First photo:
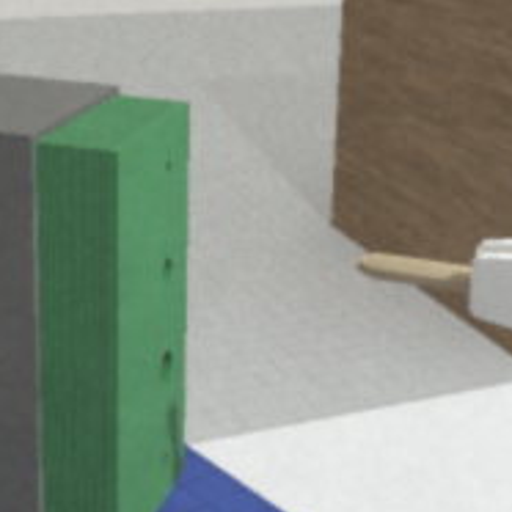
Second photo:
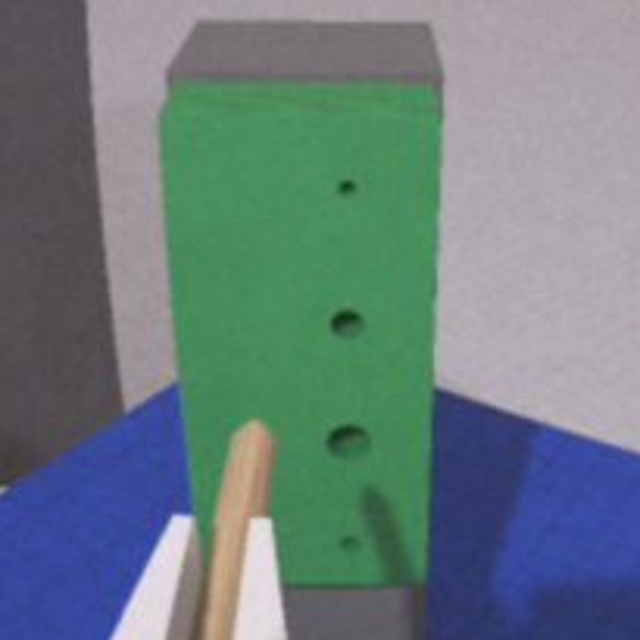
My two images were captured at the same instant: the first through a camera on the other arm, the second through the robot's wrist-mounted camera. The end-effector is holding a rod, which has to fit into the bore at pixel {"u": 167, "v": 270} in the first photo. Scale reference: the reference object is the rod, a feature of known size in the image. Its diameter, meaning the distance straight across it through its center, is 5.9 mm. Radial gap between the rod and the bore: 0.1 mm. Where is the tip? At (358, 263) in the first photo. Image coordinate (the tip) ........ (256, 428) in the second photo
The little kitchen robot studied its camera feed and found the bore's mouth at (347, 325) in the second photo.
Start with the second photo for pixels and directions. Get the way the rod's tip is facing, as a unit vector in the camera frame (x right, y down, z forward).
[-0.05, -0.32, 0.95]
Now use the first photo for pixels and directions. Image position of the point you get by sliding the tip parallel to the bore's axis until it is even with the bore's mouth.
(150, 236)
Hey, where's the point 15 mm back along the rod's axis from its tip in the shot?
(423, 273)
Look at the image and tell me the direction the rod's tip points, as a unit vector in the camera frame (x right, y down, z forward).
[-0.95, -0.12, 0.28]
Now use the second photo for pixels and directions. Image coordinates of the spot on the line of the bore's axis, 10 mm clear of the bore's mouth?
(347, 353)
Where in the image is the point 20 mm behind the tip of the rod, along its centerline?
(238, 526)
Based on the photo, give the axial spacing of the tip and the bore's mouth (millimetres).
50
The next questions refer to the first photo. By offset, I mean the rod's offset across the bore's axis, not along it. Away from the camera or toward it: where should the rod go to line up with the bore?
Away from it
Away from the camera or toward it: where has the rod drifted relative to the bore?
Toward it
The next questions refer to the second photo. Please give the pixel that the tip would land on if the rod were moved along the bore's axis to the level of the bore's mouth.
(279, 260)
